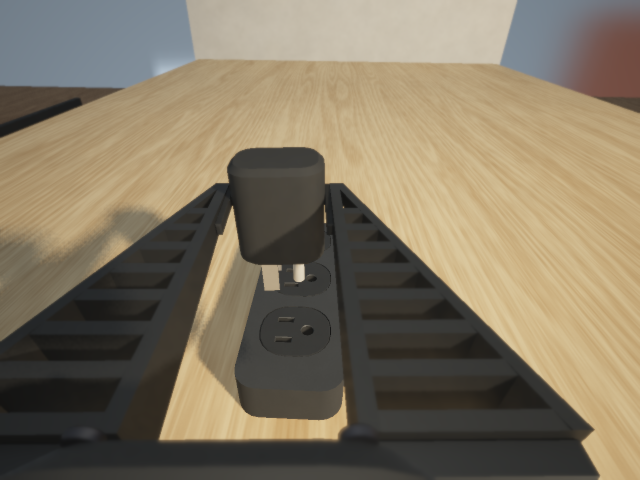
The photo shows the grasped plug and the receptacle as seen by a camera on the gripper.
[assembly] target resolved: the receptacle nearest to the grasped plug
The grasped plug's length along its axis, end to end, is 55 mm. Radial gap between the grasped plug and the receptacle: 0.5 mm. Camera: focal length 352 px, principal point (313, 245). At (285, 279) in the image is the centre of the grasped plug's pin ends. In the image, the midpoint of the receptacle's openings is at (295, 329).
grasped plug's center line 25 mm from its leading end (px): (281, 231)
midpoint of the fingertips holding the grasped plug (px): (280, 187)
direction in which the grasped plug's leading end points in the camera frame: [0.01, 0.81, 0.58]
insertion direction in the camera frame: [-0.01, 0.83, 0.56]
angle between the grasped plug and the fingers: 92 deg
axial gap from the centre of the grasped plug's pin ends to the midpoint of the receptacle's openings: 32.0 mm
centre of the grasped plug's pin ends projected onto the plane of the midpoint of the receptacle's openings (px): (287, 330)
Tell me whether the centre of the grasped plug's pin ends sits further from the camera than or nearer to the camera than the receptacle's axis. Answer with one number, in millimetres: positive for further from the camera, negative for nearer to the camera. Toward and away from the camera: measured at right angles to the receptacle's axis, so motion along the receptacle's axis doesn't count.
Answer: -0.4
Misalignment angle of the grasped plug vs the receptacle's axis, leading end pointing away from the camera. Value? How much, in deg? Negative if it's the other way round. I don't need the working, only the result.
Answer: 2
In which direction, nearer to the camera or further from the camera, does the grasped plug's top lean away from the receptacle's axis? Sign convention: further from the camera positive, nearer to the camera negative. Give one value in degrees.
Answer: -2
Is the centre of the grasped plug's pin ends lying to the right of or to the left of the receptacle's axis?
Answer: left
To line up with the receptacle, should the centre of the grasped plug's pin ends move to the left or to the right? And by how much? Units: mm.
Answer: 3.6 mm right
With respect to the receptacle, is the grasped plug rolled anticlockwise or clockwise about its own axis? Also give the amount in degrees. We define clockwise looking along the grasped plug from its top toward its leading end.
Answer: 3 deg anticlockwise
